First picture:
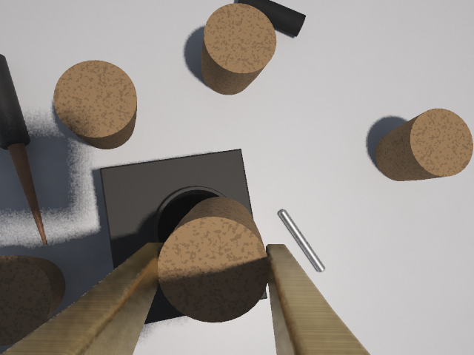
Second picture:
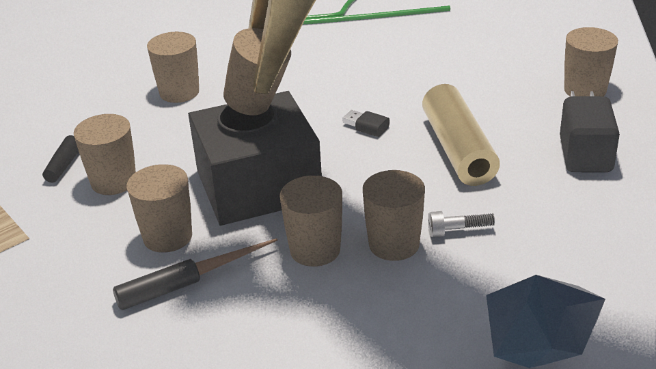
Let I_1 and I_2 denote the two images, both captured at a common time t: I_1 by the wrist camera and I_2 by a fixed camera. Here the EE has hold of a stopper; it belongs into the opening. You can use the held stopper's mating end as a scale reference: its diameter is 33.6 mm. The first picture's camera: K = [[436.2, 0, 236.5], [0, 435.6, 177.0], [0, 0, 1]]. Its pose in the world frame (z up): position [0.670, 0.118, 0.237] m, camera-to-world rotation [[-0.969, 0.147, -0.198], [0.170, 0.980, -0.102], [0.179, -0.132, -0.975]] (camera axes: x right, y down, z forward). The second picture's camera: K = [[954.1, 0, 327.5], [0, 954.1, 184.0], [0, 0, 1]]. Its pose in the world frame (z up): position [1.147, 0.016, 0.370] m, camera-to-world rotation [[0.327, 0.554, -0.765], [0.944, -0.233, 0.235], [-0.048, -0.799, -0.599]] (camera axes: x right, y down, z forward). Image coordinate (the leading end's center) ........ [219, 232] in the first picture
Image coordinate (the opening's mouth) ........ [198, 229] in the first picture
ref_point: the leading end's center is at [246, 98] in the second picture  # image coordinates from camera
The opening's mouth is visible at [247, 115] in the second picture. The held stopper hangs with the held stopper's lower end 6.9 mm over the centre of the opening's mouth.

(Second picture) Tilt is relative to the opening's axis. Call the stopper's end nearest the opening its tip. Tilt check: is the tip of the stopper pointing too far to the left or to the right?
left

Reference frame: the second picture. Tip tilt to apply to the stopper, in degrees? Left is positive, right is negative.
-18°

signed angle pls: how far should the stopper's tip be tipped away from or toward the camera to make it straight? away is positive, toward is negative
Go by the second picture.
-10°

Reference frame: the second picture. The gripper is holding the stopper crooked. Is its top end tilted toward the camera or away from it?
toward

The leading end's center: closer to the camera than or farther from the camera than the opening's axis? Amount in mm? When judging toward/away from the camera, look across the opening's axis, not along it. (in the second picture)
farther, 8.2 mm
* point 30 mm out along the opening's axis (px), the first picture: [205, 227]
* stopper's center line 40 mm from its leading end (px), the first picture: [213, 269]
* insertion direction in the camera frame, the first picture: [-0.18, 0.13, 0.97]
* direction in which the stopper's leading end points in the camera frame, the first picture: [0.01, -0.17, 0.98]
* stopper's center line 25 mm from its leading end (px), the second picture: [256, 68]
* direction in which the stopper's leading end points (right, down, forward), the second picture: [-0.28, 0.68, 0.67]
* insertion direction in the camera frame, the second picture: [0.05, 0.80, 0.60]
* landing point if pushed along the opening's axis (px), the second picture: [247, 108]
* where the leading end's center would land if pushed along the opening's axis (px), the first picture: [217, 232]

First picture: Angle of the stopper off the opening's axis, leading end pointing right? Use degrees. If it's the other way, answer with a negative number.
+10

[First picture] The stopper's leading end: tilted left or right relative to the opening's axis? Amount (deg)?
right, 10 degrees
